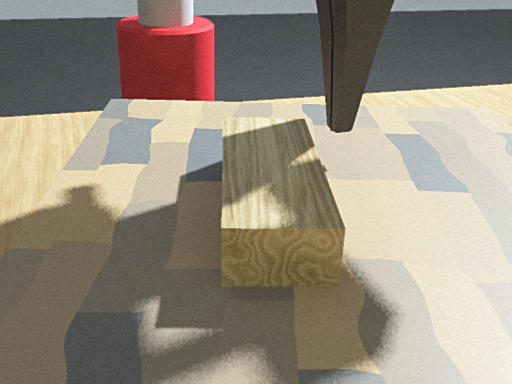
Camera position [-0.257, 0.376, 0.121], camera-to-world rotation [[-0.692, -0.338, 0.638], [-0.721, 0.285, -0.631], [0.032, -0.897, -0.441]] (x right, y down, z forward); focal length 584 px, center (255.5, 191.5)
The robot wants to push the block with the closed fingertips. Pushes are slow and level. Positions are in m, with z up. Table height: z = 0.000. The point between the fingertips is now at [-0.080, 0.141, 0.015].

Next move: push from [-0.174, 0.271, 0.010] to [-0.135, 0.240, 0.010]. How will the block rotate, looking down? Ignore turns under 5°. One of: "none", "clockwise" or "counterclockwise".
none
